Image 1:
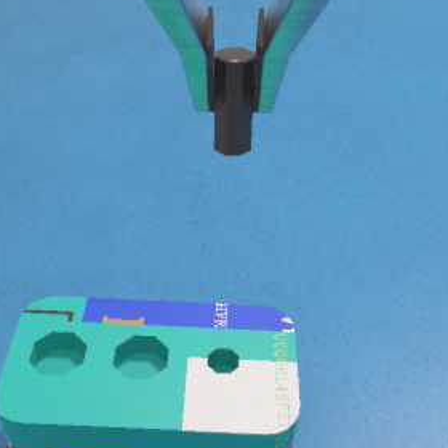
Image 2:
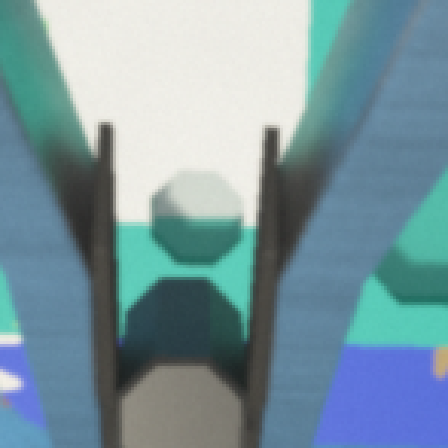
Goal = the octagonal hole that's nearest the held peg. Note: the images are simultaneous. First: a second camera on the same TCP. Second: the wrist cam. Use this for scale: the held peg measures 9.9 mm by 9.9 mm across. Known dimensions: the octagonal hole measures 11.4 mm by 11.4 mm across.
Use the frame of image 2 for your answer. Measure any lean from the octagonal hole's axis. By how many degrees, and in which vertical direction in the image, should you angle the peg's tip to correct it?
7° down
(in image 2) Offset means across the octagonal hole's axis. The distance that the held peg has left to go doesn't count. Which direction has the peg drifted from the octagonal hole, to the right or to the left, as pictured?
It has drifted to the right.
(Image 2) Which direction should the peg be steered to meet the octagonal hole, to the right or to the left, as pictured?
It should be steered to the left.
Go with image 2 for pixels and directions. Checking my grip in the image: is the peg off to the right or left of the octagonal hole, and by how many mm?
Right, 1 mm
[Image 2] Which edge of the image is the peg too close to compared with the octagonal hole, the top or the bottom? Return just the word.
bottom
